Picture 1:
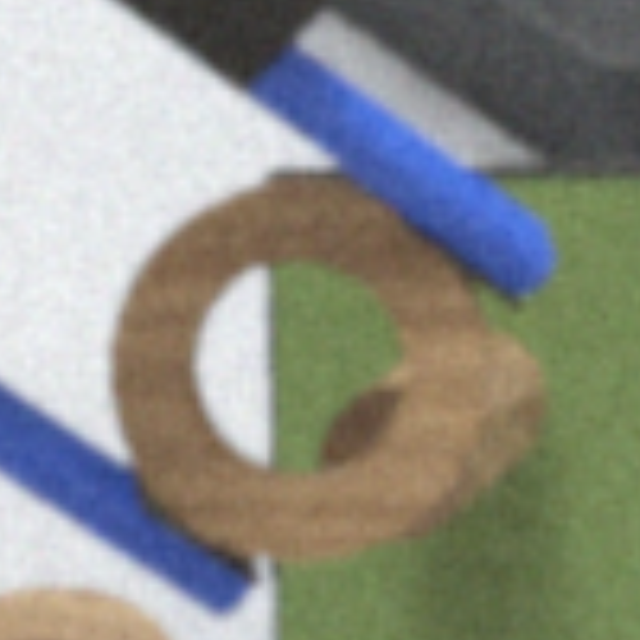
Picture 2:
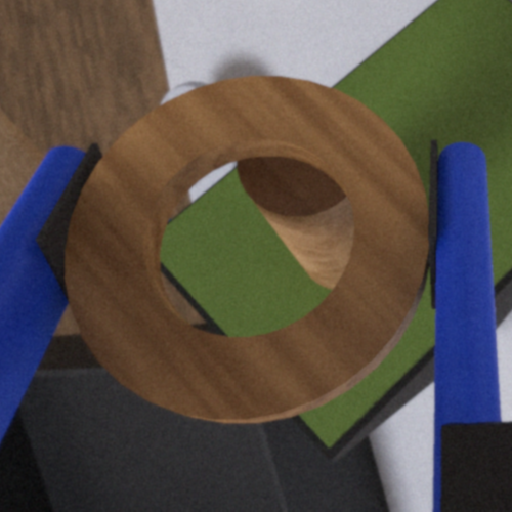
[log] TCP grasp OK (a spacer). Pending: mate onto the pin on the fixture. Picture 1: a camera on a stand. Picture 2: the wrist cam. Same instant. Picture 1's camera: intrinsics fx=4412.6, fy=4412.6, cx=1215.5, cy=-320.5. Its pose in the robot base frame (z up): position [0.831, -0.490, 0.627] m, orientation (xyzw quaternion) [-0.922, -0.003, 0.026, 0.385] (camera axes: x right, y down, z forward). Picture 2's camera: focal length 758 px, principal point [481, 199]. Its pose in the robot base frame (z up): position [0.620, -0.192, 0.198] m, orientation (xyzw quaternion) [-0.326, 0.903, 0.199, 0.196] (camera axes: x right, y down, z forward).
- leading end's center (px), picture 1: [307, 364]
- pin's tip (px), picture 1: [394, 463]
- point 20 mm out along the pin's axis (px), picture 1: [361, 489]
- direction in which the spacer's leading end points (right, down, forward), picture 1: [0.04, -0.01, 1.00]
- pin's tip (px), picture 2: [301, 156]
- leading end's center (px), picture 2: [260, 246]
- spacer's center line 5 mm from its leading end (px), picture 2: [252, 236]
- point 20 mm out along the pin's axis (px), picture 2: [274, 104]
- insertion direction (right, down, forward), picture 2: [-0.02, 0.34, 0.94]
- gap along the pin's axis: 7.5 mm
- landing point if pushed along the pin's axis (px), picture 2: [271, 258]
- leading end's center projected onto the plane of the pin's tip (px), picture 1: [320, 356]
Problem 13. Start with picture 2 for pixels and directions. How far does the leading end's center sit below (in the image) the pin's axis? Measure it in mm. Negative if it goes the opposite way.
18.7
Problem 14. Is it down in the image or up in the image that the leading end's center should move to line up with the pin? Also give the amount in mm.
18.7 mm up
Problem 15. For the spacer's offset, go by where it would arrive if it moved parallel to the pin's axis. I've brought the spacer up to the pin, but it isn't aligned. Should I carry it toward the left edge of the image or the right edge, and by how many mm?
The right edge, 3.4 mm
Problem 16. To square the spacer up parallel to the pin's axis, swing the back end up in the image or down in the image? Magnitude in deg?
1 deg down
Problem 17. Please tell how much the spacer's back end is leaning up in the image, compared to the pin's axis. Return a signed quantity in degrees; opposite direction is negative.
1
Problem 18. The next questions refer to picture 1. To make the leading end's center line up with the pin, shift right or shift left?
right
